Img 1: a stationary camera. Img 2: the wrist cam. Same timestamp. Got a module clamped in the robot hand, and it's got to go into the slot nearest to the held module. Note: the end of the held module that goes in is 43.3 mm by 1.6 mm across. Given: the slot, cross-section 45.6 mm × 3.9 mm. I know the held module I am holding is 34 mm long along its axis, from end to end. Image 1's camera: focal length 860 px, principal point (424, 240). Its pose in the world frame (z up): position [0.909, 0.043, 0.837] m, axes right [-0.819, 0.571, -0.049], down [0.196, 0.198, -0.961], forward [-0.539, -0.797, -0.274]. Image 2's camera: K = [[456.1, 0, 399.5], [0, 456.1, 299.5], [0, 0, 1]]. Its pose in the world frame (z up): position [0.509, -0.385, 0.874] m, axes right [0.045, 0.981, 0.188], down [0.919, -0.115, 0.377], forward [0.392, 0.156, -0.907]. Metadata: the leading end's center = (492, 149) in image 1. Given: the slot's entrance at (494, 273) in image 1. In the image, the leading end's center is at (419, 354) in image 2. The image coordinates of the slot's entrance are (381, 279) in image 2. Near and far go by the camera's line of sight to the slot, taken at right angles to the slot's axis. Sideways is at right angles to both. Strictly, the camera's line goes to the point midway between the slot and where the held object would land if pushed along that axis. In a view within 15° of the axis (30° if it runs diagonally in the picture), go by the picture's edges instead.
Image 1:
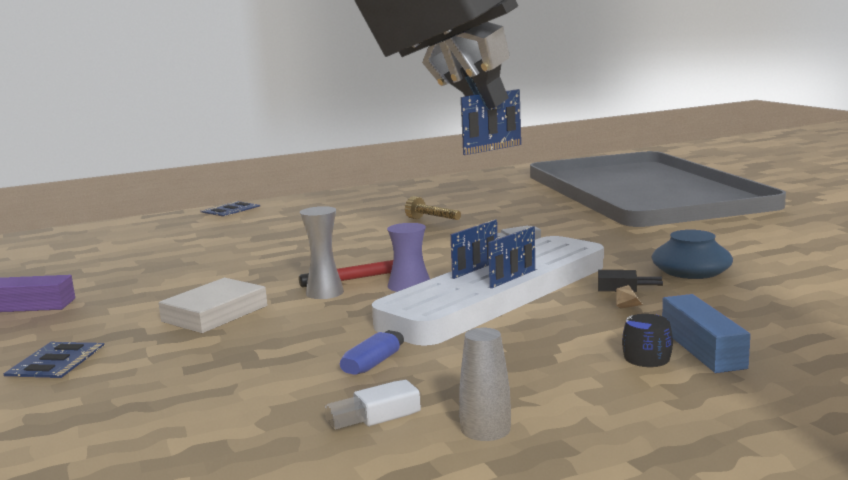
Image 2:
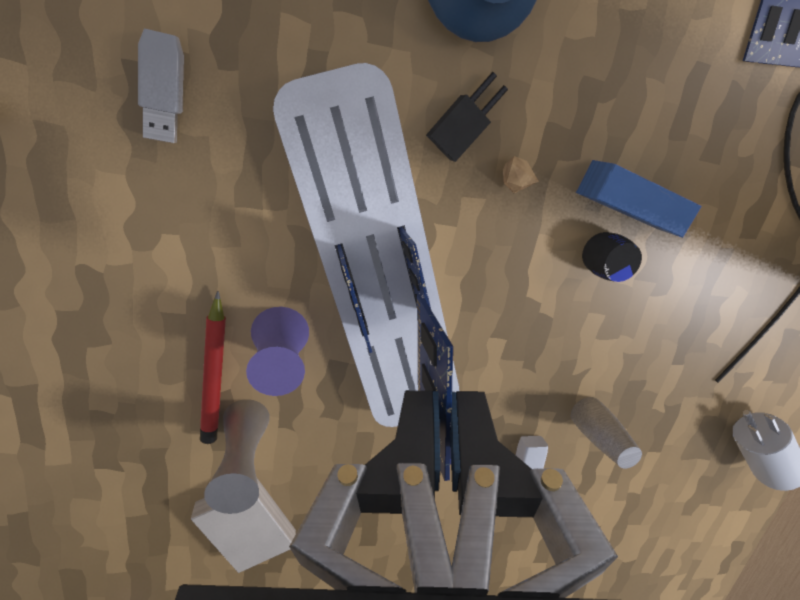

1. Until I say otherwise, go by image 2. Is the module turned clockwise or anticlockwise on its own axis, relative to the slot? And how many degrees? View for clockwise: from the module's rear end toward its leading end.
12° clockwise
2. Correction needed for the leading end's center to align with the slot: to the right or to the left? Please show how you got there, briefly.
Leading end at (419, 354), slot at (381, 279)
Gap along the axis ≈ 78.4 mm
Pushed straight in, it lands at (383, 276)
Its miss has a component of 2.1 px to the right
Scale that way ≈ 2.05 px/mm
Offset = 2.1 / 2.05 = 1.0 mm
Answer: left
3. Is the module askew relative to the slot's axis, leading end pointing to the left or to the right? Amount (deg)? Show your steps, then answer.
Leading end at (419, 354)
30 mm back along its center line: (444, 409)
If it were straight, that would be at (444, 408)
The difference has a component of 0.7 px to the left
At about 3.68 px/mm, that's 0.7 / 3.68 = 0.2 mm
Its rear end leans asin(0.2 / 30) = 0° that way
Answer: 0°
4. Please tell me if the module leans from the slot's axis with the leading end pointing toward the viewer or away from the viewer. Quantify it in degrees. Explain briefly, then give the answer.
If it were straight, the module would be seen about 32° from end-on
It's seen about 33° from end-on
Its rear end leans 33 - 32 = 1° away from the viewer, so its leading end points toward the viewer
Answer: 1° toward
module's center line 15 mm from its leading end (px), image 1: (491, 125)
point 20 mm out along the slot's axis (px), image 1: (493, 243)
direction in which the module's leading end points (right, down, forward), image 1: [0.06, 0.96, 0.28]
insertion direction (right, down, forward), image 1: [0.05, 0.96, 0.27]
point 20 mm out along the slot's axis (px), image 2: (388, 293)
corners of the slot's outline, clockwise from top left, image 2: (365, 236), (373, 233), (396, 318), (389, 320)
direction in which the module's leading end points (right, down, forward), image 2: [-0.19, -0.39, 0.90]
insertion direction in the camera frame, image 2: [-0.19, -0.38, 0.91]
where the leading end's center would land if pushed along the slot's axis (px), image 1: (496, 273)
